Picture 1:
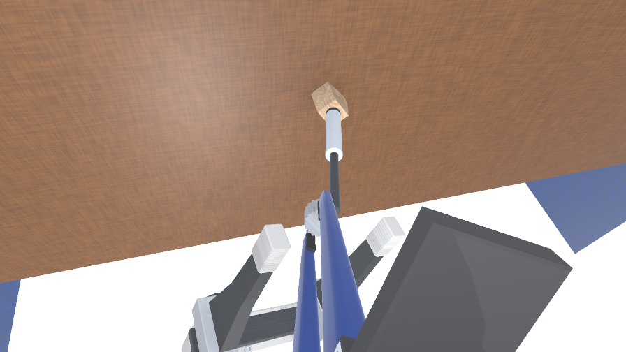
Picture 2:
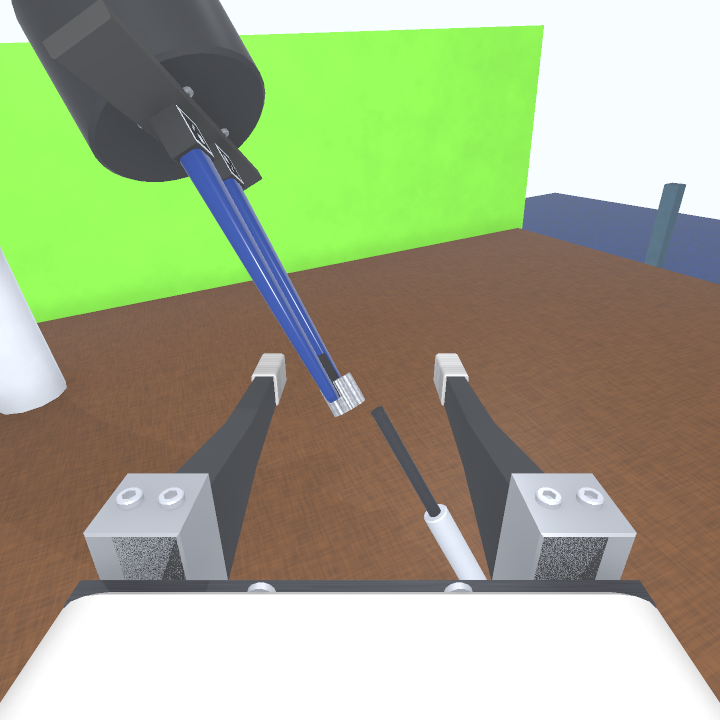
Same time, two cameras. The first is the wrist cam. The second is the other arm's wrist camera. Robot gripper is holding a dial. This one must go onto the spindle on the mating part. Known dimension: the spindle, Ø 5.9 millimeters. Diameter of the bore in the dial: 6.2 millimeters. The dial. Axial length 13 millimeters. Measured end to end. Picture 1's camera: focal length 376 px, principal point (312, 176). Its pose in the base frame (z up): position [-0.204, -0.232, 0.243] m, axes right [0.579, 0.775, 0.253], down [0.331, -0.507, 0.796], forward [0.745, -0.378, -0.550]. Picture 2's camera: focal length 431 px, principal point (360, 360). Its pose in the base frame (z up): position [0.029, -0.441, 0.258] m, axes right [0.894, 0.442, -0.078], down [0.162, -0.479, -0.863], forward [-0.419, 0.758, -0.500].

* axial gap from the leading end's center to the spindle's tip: 6.1 mm
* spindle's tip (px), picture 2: (376, 410)
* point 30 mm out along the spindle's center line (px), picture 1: (335, 250)
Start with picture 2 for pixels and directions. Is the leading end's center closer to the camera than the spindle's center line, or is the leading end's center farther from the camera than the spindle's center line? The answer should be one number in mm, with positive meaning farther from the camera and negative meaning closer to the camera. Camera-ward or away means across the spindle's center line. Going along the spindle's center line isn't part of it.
2.2
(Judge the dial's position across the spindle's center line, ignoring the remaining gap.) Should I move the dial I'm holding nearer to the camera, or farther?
I should move it nearer.
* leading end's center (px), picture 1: (318, 211)
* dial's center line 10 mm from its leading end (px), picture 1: (319, 220)
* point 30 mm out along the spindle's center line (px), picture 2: (342, 350)
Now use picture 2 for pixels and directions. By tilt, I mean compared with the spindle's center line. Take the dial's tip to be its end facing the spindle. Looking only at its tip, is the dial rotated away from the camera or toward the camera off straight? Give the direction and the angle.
Toward the camera, 14.3°
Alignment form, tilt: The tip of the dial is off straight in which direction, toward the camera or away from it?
The tip is off straight by 14.3° toward the camera.
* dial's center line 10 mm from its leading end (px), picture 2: (338, 387)
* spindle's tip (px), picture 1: (335, 210)
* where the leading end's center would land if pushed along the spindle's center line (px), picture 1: (318, 204)
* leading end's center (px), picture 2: (350, 408)
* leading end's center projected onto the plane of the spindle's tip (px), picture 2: (356, 419)
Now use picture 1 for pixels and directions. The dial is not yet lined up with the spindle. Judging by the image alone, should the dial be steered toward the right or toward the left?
Toward the right
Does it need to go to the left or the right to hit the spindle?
right
